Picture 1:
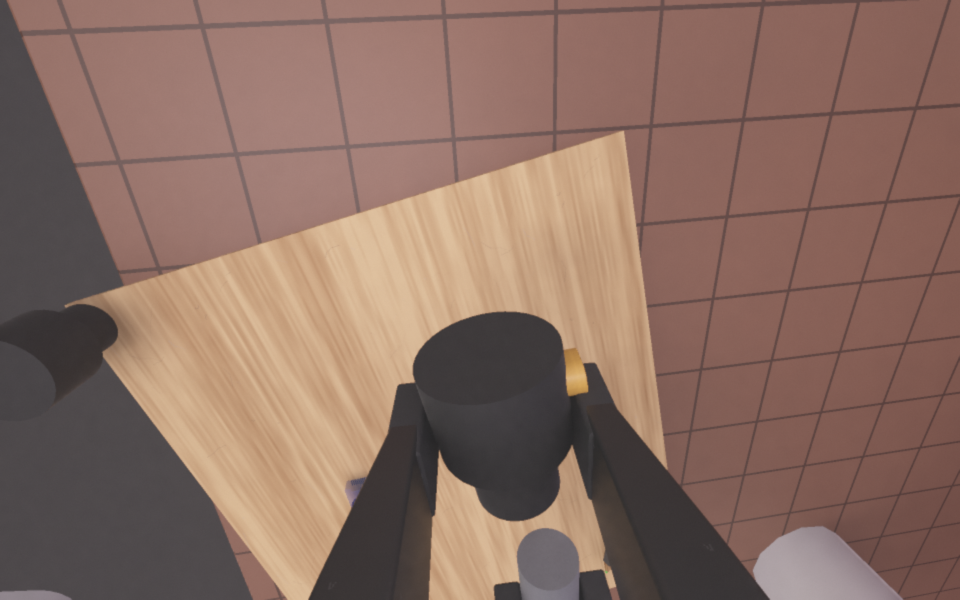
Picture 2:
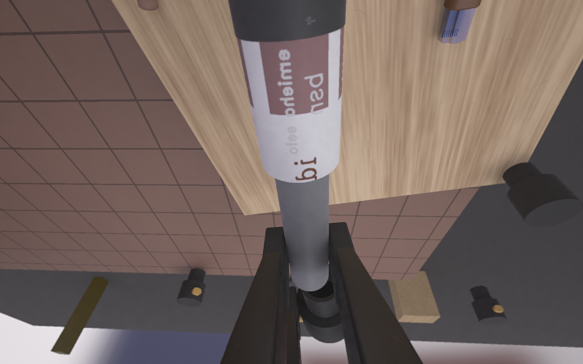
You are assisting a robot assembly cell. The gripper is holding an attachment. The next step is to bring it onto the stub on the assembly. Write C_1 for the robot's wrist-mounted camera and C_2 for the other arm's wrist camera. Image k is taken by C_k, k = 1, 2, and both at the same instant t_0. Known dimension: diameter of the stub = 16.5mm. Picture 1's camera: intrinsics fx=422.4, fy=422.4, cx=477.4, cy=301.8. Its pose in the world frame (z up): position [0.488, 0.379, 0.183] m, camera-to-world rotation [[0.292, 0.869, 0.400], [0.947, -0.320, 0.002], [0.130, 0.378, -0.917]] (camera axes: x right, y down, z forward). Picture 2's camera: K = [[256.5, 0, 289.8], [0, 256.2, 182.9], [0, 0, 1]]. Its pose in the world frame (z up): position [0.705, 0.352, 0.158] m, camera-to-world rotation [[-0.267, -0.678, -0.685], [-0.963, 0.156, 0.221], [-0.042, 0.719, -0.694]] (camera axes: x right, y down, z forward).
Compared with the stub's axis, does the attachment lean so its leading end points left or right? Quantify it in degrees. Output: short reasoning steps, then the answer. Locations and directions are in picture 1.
Leading end at [517, 482]
30 mm back along its center line: [496, 394]
If it were straight, that would be at [508, 393]
The difference has a component of 12.3 px left
At about 4.44 px/mm, that's 12.3 / 4.44 = 2.8 mm
Its back end leans asin(2.8 / 30) = 5° that way, so its leading end points right
Final answer: right, 5 degrees
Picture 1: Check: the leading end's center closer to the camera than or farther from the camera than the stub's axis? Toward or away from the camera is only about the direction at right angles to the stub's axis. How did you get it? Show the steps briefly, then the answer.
Picture 1: leading end at [517, 482], stub at [547, 557]
Picture 2: leading end at [320, 281], stub at [309, 273]
Let g be the gap along the axis, d the offset away from picture 1's camera, and s the offset to the right in picture 1
s ≈ -6.2 mm
In picture 1 it looks 16.5 mm out along the axis: 0.5 g + 0.87 d + 0.04 s = 16.5
In picture 2 it looks 4.2 mm out along the axis: 0.5 g - 0.86 d + 0.1 s = 4.2
Solving: g = 21.5 mm, d = 6.9 mm
Final answer: farther
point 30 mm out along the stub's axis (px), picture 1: [543, 482]
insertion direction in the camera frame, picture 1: [0.11, 0.87, 0.48]
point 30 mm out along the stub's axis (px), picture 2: [312, 303]
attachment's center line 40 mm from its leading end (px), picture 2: [327, 313]
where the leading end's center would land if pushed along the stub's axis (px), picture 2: [320, 257]
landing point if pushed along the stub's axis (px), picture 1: [522, 533]
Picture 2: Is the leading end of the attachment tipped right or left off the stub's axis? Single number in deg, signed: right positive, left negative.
-5
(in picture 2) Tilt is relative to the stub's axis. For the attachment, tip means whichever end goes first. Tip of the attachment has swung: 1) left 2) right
1
